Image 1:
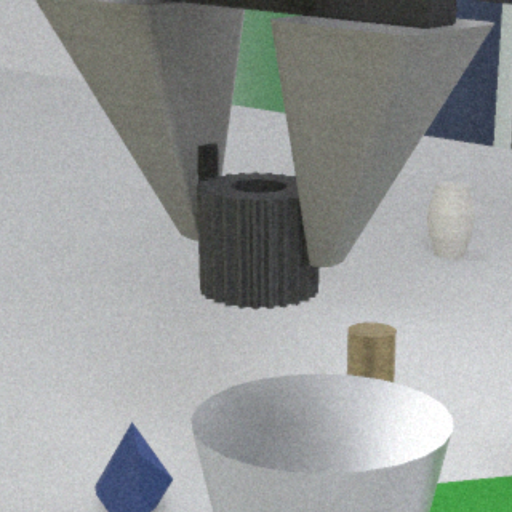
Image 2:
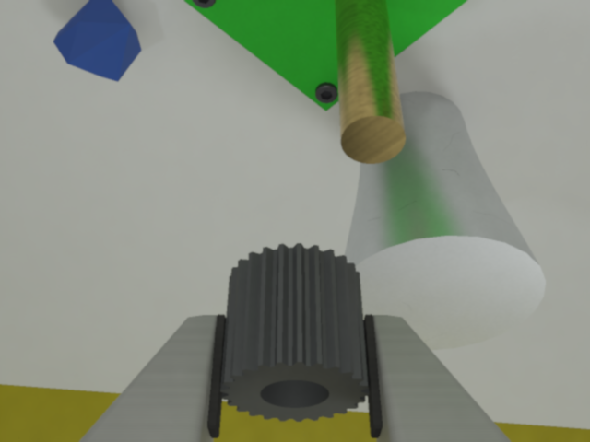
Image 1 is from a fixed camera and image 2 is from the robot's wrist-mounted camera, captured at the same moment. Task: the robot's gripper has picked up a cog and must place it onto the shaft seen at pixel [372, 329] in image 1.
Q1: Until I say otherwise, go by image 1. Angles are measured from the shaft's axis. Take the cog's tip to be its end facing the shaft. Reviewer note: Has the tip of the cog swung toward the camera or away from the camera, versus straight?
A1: The tip has swung 2° away from the camera.
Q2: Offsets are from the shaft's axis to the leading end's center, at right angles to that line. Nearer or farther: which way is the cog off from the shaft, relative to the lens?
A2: Nearer
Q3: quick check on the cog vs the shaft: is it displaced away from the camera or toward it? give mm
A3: toward the camera, 13.9 mm
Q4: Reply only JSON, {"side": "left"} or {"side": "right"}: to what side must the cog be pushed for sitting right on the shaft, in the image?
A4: {"side": "right"}
